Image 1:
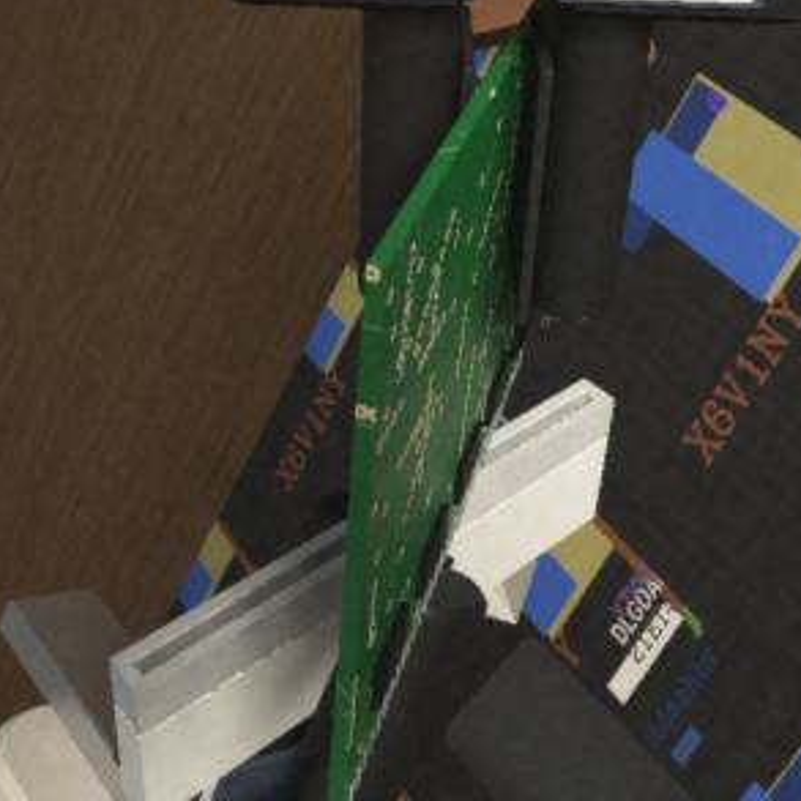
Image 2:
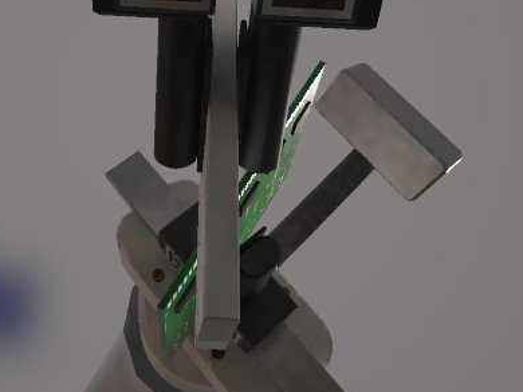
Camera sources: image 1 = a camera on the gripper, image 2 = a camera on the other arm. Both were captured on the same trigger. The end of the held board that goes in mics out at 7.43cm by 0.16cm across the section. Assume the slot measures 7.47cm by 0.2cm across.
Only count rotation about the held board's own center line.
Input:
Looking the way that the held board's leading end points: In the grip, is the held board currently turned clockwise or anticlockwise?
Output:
Clockwise
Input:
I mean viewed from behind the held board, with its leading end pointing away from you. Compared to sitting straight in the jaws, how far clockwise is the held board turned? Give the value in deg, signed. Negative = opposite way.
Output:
17
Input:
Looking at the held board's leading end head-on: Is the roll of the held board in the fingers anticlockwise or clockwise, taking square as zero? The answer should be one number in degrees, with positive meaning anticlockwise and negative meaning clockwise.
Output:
17
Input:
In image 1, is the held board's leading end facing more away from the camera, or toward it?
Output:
Away
